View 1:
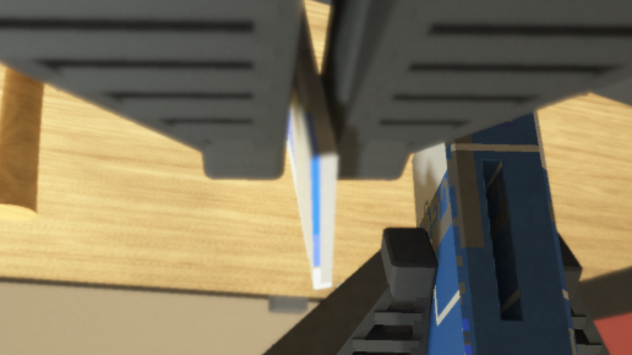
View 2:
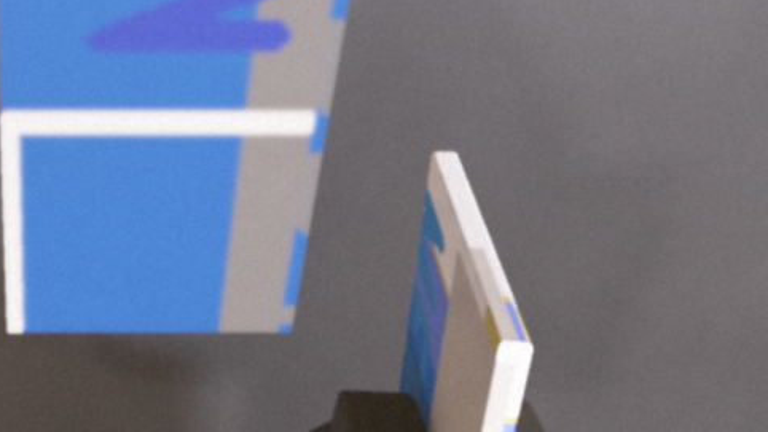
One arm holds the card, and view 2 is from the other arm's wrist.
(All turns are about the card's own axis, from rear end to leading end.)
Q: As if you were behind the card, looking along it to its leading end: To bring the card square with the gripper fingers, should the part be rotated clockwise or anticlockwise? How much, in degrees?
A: Clockwise, 8°
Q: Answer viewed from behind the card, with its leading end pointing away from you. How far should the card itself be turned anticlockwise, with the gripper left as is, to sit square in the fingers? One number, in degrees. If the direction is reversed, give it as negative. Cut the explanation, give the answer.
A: -8
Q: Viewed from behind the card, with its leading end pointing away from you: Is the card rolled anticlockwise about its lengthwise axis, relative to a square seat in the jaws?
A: Yes
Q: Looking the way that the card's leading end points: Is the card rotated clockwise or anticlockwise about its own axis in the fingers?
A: Anticlockwise
